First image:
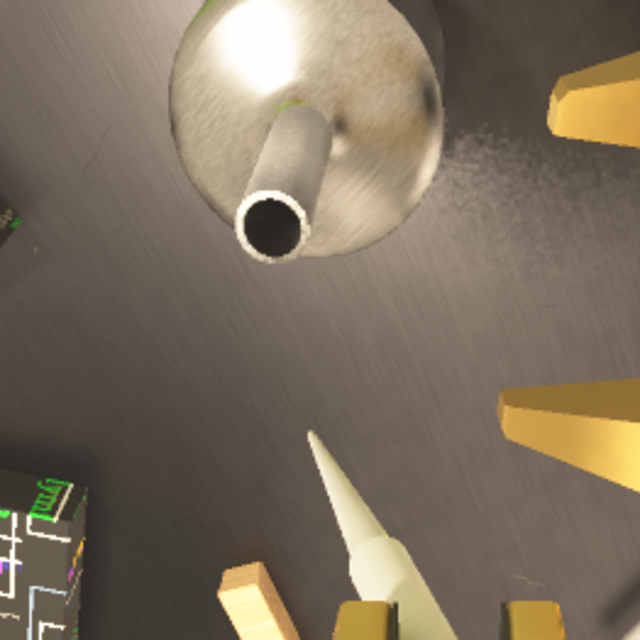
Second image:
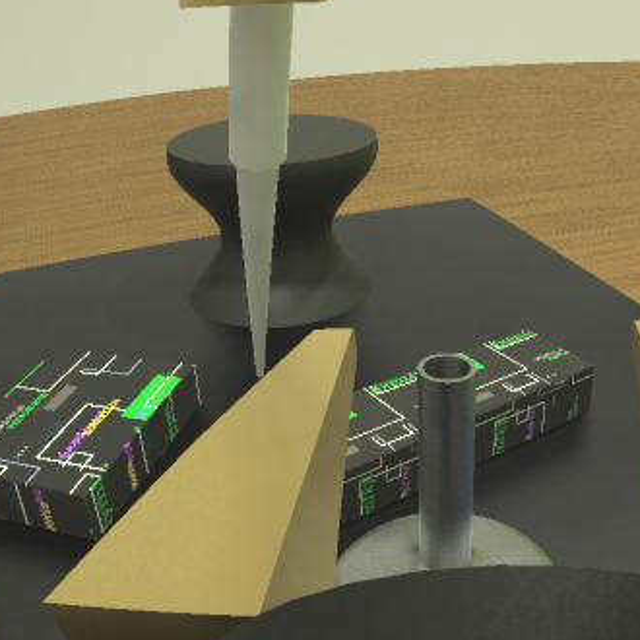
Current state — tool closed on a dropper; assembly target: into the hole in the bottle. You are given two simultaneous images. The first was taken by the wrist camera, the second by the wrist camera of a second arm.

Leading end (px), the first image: (310, 434)
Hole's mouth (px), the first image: (272, 228)
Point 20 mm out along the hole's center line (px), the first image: (258, 270)
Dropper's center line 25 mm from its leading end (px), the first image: (338, 485)
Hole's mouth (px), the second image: (447, 367)
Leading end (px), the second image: (260, 374)
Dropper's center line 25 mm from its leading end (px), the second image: (258, 287)
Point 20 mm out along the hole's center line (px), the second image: (448, 285)
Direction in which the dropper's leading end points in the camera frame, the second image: [-0.18, 0.72, 0.67]
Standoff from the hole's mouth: 2 mm
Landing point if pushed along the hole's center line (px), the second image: (261, 381)
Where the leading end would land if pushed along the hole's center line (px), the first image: (311, 430)

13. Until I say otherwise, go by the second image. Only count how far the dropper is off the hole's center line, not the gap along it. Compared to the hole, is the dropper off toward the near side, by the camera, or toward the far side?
Toward the near side, 3 mm.

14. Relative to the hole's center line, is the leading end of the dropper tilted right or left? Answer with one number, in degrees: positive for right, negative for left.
-4.9

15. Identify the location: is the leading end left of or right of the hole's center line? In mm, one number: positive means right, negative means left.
-41

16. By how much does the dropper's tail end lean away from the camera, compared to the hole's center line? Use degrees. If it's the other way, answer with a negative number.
-17.5

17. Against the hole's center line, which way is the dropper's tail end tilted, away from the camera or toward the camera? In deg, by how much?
17.5° toward
